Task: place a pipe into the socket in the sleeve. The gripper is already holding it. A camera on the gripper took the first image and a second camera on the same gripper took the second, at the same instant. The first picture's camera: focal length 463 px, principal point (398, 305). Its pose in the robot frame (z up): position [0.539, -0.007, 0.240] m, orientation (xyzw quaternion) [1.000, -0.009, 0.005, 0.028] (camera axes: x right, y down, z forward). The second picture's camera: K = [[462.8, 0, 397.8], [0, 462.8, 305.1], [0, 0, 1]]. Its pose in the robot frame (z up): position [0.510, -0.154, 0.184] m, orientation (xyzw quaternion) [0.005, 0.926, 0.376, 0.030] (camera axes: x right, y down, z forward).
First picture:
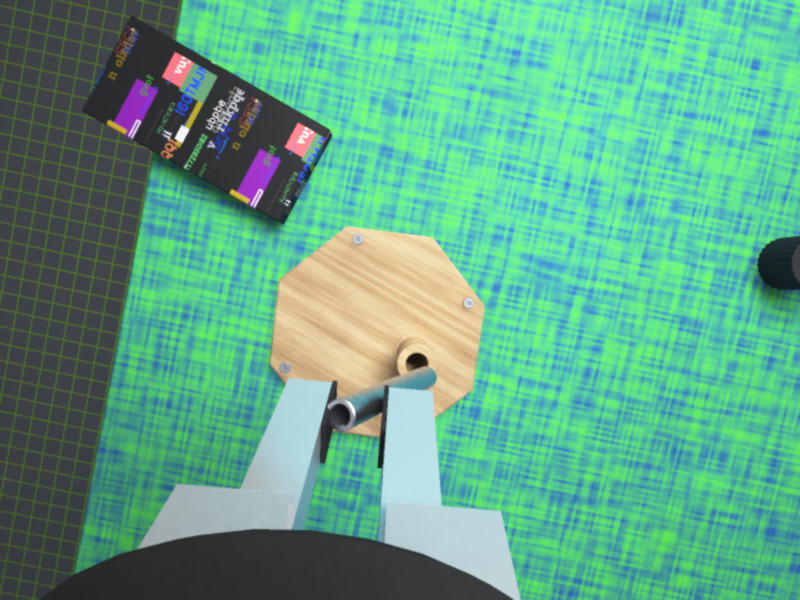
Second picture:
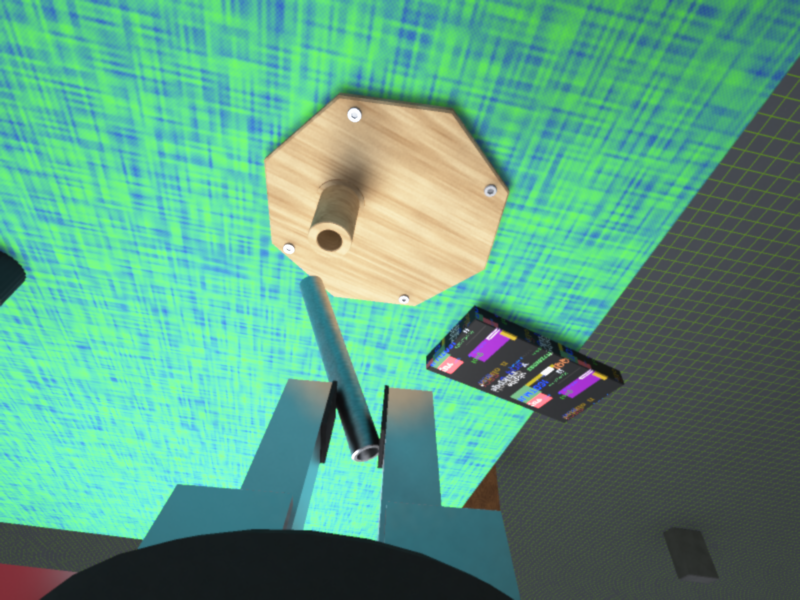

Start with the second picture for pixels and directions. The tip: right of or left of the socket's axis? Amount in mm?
left, 2 mm
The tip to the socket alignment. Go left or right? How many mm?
right, 2 mm
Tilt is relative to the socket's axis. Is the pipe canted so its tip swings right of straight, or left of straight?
Left
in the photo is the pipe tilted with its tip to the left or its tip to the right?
left
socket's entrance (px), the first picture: (416, 364)
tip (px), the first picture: (426, 377)
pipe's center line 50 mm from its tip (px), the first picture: (371, 401)
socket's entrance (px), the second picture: (329, 240)
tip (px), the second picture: (311, 284)
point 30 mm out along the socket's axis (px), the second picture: (316, 291)
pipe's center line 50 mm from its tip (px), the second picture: (348, 397)
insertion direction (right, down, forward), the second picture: [0.05, -0.70, 0.72]
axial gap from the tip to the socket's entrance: 27 mm
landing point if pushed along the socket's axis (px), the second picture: (323, 240)
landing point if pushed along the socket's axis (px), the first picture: (422, 364)
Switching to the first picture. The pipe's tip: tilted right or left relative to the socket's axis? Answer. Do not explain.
right
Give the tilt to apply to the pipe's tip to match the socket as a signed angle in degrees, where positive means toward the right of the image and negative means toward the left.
-23°
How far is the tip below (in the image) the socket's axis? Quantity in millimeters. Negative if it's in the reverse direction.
0
